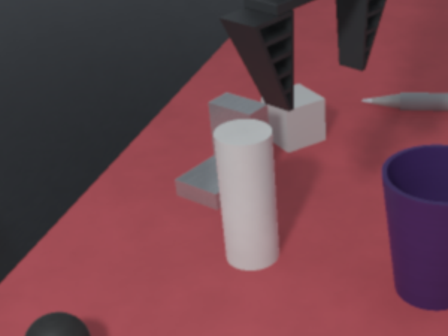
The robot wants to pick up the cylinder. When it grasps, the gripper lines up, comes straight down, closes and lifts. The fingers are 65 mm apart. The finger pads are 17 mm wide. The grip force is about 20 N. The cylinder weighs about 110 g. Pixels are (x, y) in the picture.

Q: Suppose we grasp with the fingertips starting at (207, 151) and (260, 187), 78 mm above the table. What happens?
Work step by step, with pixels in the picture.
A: Way in: clear.
The fingers overlap it by 25 mm from their tips.
Width at the pads: 38 mm
Once gripped, the pads press on it about 5° from head-on.
Weight: about 110 g
Center of mass: (248, 196), 12 mm horizontally from the middle of where it's gripped
The pads can hold that.
Answer: It's held firmly, and lifts cleanly.
